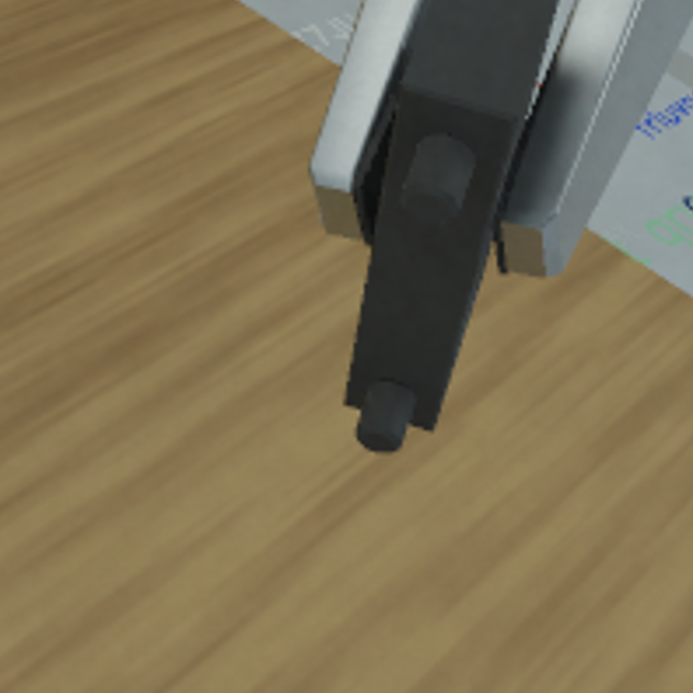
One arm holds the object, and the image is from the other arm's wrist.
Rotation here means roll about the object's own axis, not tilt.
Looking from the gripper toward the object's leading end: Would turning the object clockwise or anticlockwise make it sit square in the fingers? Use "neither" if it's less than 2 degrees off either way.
clockwise
